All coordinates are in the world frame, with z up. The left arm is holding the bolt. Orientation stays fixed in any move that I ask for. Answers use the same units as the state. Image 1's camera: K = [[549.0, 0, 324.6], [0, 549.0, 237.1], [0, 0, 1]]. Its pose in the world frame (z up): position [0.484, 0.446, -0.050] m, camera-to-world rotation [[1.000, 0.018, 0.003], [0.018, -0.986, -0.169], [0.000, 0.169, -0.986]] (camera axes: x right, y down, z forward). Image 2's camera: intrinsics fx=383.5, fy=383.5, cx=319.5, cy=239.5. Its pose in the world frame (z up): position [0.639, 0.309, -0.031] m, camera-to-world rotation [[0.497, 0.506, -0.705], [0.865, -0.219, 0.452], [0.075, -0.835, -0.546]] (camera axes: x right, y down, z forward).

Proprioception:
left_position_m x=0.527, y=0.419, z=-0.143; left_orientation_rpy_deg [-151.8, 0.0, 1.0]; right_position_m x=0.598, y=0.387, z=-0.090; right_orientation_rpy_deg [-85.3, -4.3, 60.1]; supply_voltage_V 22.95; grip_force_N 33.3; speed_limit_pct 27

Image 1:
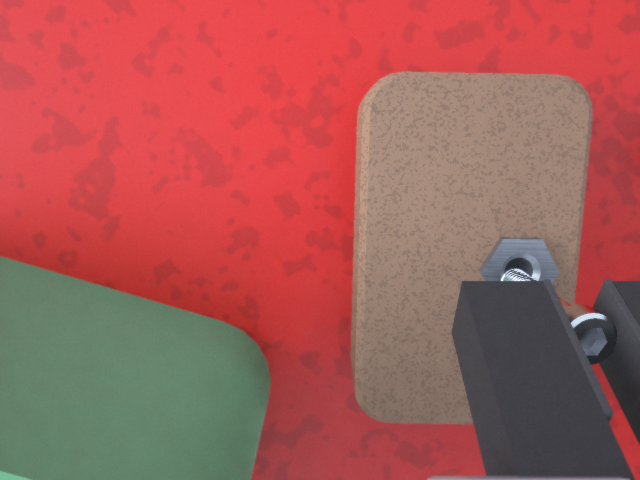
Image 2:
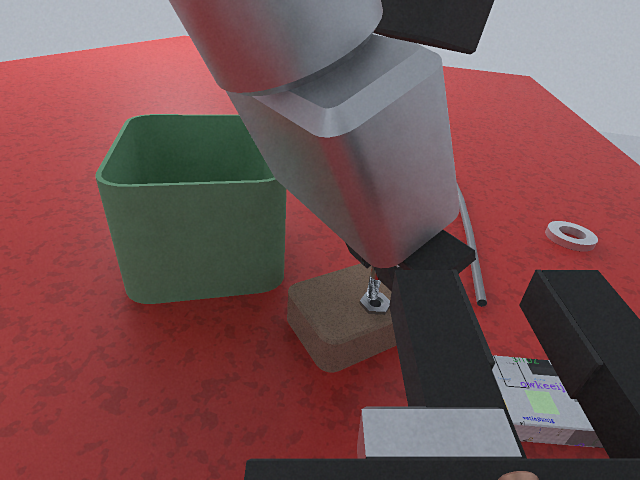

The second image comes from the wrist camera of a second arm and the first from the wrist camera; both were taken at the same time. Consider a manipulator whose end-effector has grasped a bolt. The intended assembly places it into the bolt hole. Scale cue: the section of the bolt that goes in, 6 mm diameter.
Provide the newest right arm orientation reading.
[-85.3, -4.3, 60.1]

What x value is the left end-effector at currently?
0.527 m

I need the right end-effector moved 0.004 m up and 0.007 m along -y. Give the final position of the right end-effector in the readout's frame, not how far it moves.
x=0.598, y=0.380, z=-0.086
